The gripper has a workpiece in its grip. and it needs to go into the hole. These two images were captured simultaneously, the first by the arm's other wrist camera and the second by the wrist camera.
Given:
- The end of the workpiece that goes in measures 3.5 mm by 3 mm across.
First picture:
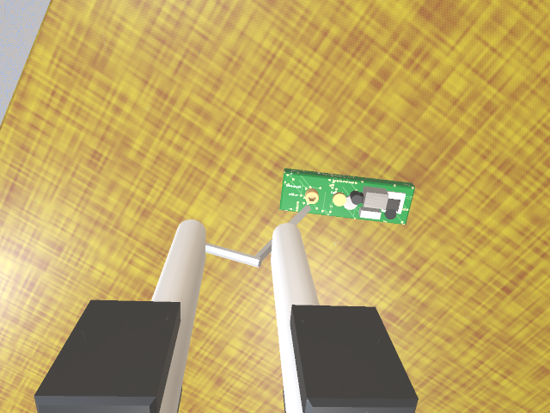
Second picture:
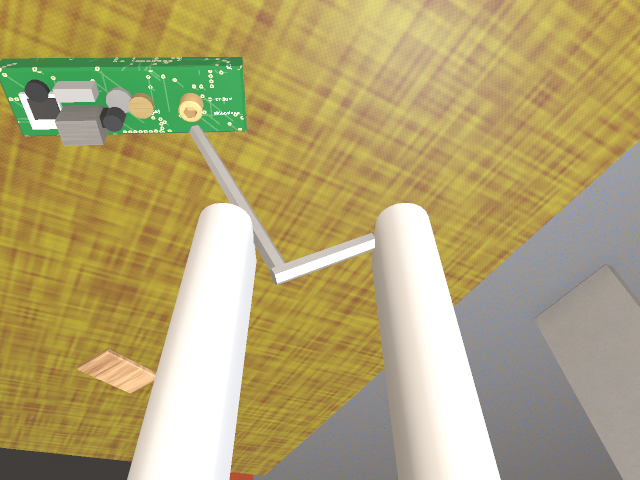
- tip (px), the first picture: (307, 208)
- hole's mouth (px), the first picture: (312, 198)
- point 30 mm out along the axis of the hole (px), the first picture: (314, 223)
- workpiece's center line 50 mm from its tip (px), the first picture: (264, 252)
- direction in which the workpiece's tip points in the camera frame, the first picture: [0.40, -0.31, 0.86]
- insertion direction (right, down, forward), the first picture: [0.06, -0.37, 0.93]
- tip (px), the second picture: (195, 130)
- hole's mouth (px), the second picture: (190, 112)
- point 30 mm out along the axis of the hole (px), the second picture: (180, 173)
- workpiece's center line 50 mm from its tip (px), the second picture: (267, 249)
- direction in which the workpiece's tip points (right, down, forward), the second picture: [-0.45, -0.61, 0.65]
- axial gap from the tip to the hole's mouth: 11.6 mm
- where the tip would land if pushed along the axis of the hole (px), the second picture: (198, 109)
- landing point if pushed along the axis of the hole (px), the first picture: (307, 199)

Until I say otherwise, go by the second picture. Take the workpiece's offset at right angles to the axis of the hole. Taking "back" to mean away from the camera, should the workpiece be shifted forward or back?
back

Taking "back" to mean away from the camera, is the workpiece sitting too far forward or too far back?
too far forward

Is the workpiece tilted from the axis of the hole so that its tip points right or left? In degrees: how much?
left, 19 degrees

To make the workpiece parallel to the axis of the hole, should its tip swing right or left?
right
